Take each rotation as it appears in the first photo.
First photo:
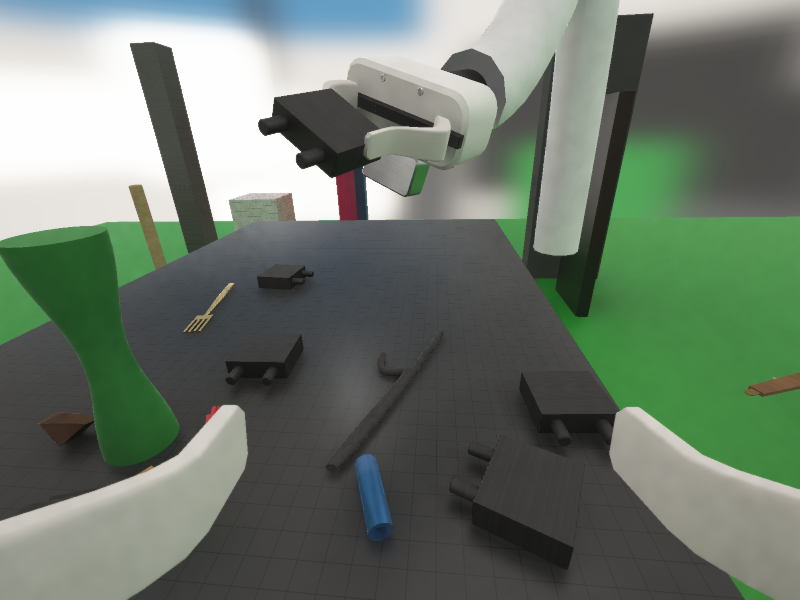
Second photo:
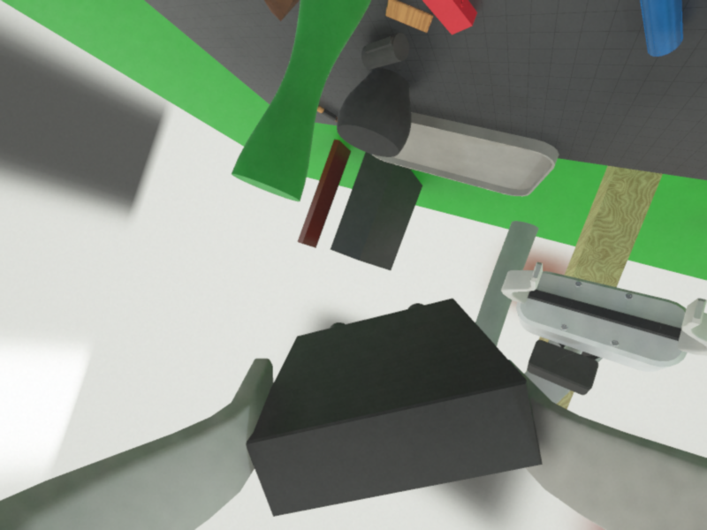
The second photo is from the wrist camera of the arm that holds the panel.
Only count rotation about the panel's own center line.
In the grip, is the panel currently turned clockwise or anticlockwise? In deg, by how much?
17° clockwise
